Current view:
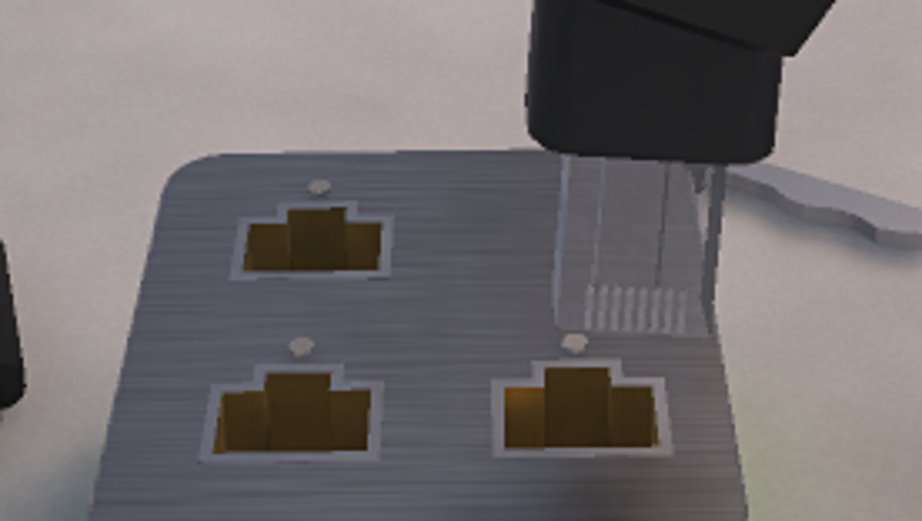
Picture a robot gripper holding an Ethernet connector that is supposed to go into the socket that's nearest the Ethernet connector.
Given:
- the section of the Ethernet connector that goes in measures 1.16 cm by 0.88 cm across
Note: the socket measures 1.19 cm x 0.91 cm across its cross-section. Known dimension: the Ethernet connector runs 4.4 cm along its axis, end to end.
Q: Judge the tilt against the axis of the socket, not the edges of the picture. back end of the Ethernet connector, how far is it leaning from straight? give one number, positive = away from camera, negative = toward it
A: +13°
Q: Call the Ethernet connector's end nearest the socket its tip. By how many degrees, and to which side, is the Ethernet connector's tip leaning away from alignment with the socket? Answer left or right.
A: 4 degrees, left
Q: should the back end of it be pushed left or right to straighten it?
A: left
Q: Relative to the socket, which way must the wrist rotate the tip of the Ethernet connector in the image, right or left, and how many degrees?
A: Right, 4 degrees
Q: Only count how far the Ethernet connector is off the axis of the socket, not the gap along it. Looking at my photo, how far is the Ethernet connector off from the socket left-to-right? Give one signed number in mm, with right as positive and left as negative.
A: +4 mm
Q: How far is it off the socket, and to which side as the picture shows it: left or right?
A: 4 mm to the right
